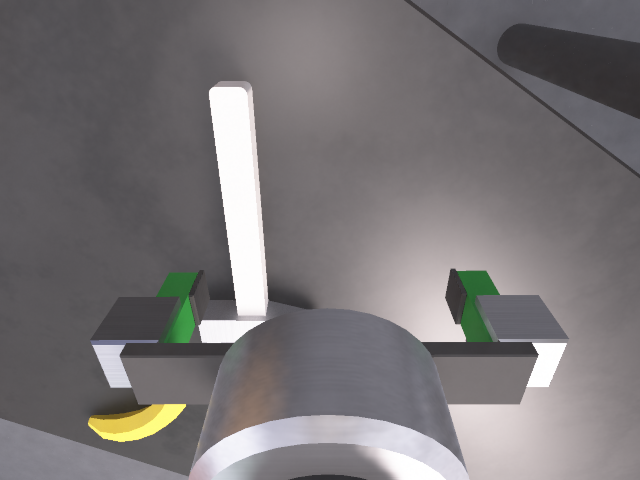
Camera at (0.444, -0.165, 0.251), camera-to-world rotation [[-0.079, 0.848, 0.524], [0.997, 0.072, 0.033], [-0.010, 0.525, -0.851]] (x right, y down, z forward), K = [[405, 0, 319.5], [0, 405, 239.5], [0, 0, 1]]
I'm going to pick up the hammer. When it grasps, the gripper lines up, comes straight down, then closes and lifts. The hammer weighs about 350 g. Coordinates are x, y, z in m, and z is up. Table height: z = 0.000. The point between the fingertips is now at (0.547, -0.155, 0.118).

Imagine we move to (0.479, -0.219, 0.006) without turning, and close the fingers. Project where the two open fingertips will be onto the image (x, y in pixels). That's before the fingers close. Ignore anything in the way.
(133, 56) and (311, 54)

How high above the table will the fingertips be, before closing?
0.006 m

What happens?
The fingers miss it, and close on air.

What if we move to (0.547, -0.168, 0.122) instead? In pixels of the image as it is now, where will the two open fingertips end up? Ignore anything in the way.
(175, 287) and (420, 286)

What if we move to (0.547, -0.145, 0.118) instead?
(233, 286) and (472, 284)

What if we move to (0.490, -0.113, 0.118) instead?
(320, 161) and (611, 158)

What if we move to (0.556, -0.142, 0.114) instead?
(241, 296) and (469, 295)
